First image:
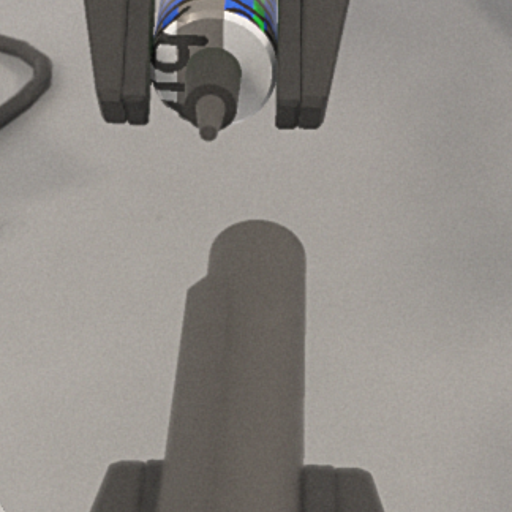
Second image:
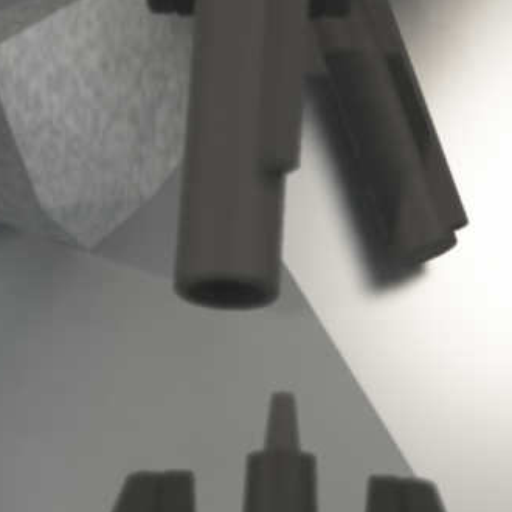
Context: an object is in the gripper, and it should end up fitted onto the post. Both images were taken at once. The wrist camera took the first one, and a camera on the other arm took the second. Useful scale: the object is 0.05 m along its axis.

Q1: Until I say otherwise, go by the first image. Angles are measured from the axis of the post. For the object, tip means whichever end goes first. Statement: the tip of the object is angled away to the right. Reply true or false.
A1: true
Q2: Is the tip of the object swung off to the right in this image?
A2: Yes.
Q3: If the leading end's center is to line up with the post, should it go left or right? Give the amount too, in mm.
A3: left, 5.4 mm
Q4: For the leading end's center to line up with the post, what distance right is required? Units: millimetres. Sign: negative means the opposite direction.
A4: -5.4
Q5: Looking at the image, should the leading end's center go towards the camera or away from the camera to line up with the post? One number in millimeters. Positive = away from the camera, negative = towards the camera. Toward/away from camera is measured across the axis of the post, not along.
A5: -7.1
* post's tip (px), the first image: [208, 133]
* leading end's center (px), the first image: [257, 258]
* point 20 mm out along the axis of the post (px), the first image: [198, 251]
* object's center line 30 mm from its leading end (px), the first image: [242, 485]
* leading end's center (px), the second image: [226, 294]
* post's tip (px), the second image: [283, 394]
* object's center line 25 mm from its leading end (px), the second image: [243, 41]
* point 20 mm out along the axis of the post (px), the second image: [288, 163]
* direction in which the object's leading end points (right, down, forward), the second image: [-0.05, 0.97, -0.25]
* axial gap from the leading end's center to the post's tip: 10.8 mm
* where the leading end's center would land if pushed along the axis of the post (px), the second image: [221, 414]
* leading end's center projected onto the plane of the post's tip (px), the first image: [258, 196]
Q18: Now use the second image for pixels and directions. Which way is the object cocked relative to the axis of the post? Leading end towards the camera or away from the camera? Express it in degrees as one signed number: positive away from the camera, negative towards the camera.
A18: 0
